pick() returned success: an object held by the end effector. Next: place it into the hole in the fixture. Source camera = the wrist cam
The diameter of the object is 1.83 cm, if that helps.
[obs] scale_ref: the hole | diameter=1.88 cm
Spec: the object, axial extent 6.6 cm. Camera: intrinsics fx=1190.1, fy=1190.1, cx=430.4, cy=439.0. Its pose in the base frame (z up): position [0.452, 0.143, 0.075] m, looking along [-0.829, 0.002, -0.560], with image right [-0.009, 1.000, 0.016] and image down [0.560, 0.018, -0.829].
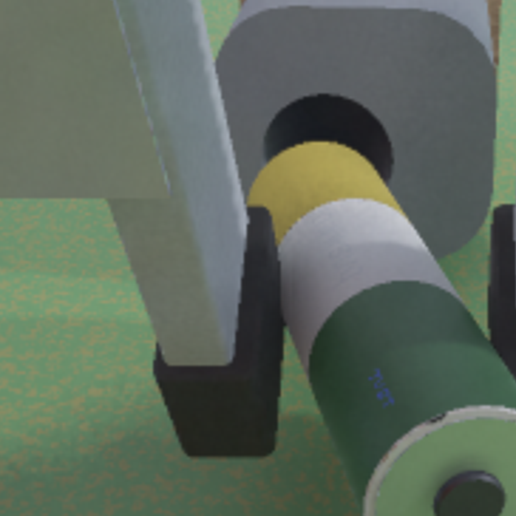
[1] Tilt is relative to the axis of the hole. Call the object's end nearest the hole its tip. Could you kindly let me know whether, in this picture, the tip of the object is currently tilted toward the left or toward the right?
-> The tip is tilted toward the left.
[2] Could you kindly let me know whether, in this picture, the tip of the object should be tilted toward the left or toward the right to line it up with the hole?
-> The tip should be tilted toward the right.
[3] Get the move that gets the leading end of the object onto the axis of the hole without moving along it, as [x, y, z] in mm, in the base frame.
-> [0.0, 0.1, 0.2]
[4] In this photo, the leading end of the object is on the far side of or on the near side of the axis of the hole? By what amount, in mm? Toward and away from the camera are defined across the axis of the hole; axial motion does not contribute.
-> 0.2 mm to the far side
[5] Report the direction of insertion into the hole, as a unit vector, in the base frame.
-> [-1.00, 0.00, 0.00]
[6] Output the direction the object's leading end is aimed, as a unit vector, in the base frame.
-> [-0.96, -0.29, 0.00]
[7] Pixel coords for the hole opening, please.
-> [327, 159]
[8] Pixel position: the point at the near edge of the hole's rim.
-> [341, 96]
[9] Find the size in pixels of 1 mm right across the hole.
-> 7.1
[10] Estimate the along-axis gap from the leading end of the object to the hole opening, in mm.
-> 17.3
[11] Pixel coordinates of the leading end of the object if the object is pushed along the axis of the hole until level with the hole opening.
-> [326, 160]
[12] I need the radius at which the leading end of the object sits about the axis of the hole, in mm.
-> 0.2
